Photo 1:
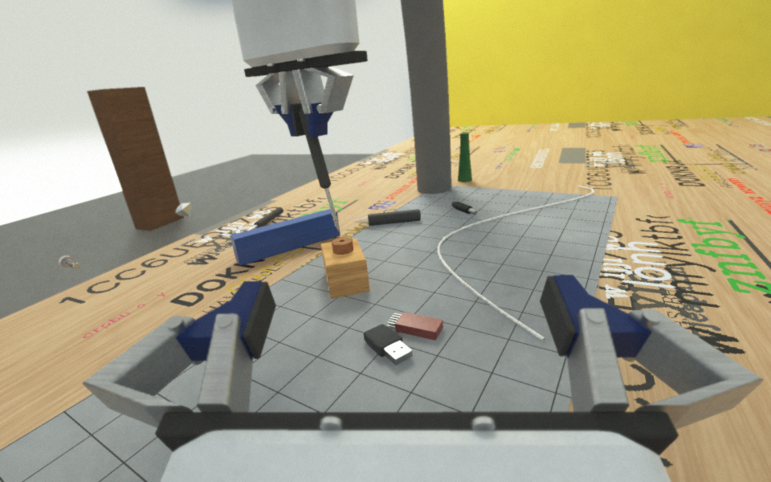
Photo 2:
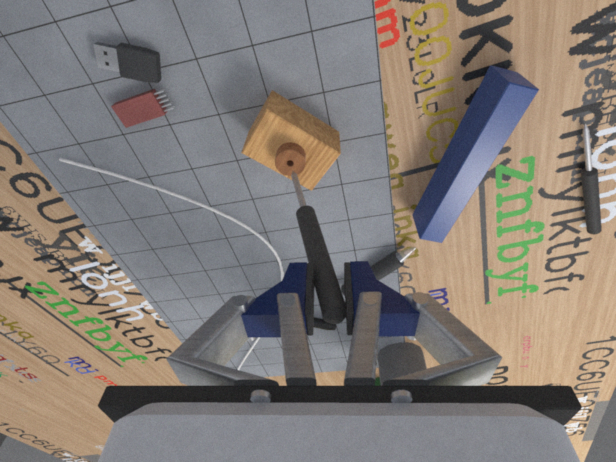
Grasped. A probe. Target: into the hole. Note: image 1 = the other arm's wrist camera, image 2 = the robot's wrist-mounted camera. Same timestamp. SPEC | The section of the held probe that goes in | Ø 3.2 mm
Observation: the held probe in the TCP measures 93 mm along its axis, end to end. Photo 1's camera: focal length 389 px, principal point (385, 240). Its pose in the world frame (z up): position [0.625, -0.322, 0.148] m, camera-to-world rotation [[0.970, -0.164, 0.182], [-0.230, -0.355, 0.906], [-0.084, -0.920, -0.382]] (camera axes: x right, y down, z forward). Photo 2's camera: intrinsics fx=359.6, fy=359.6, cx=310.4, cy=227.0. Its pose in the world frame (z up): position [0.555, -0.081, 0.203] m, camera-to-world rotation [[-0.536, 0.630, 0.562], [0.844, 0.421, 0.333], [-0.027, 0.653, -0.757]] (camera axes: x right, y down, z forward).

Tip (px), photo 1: (338, 231)
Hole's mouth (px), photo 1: (341, 240)
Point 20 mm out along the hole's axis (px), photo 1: (338, 216)
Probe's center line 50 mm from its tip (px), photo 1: (320, 167)
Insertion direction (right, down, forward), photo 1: [0.08, 0.92, 0.38]
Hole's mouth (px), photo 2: (290, 163)
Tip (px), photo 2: (292, 170)
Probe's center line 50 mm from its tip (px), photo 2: (311, 233)
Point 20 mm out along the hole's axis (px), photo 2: (287, 184)
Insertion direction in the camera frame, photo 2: [0.03, -0.65, 0.76]
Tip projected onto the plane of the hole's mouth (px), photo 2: (293, 163)
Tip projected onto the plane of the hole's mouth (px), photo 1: (340, 240)
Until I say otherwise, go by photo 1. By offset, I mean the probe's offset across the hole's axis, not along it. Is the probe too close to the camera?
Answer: No.
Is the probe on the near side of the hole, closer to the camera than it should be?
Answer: No
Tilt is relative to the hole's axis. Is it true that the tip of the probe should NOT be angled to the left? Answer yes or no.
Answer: no
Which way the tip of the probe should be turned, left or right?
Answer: It should be turned to the left.
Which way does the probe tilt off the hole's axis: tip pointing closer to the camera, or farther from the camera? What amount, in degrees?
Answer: Closer, 10 degrees
